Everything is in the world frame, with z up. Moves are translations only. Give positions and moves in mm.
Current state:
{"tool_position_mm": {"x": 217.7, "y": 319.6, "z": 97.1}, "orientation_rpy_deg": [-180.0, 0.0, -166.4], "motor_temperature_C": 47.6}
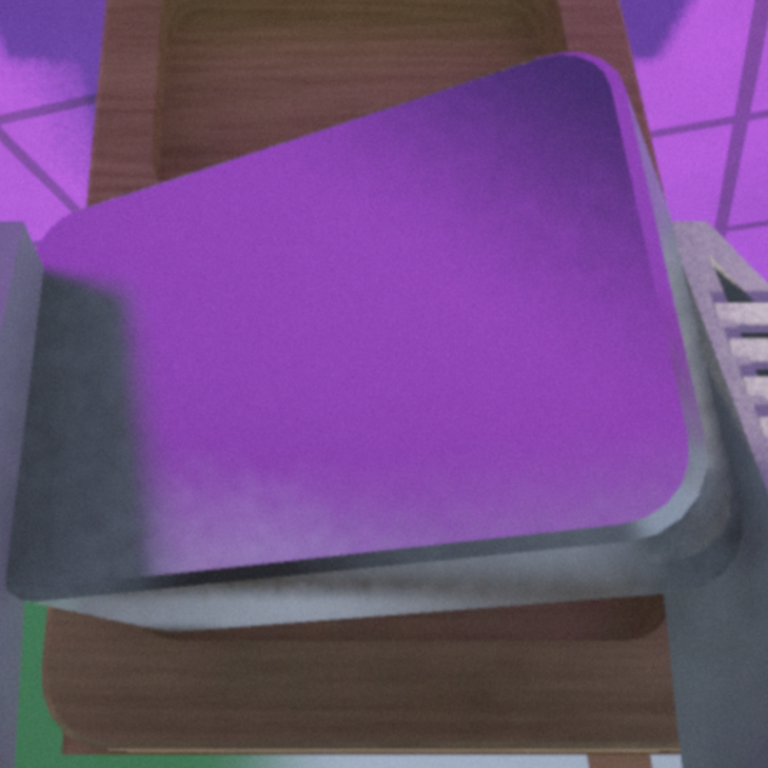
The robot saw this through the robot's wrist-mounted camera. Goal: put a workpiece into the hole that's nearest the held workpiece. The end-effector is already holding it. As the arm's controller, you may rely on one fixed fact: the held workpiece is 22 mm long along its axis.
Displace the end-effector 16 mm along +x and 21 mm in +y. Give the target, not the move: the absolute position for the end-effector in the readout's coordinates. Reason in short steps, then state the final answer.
Now at {"x": 217.7, "y": 319.6, "z": 97.1}
Move by {"x": 16.0, "y": 21.0, "z": 0.0}
x: 217.7 + 16.0 = 233.7
y: 319.6 + 21.0 = 340.6
z: 97.1 + 0.0 = 97.1
Answer: {"x": 233.7, "y": 340.6, "z": 97.1}
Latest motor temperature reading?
47.6 C
